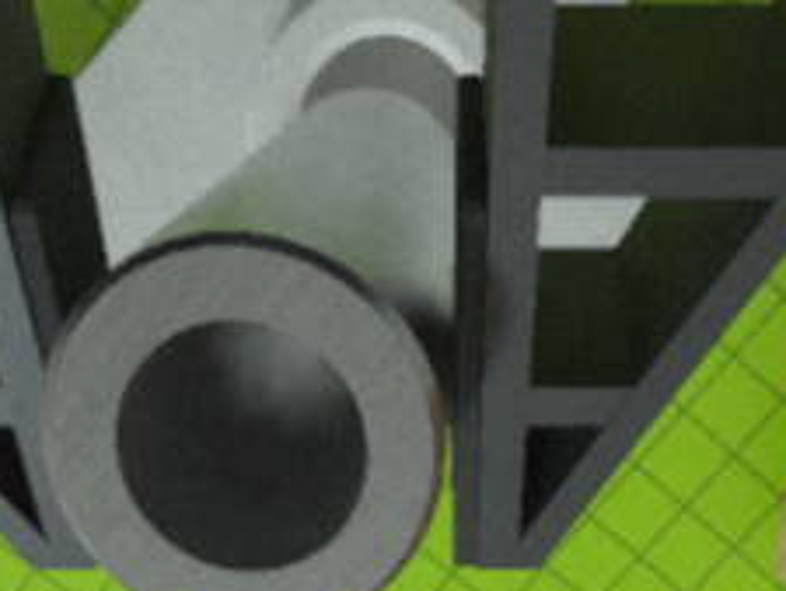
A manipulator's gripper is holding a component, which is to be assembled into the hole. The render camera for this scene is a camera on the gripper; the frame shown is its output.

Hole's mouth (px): (386, 139)
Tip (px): (368, 203)
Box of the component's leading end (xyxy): [266, 89, 469, 309]
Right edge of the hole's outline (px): (476, 139)
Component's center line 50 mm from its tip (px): (322, 293)
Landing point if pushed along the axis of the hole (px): (390, 159)
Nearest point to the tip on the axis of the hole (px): (362, 179)
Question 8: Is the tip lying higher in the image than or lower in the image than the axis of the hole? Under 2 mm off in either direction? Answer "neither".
Lower
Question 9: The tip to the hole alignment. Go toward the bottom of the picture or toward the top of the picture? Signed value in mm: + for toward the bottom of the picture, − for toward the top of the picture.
-2.5
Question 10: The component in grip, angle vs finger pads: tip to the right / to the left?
Right
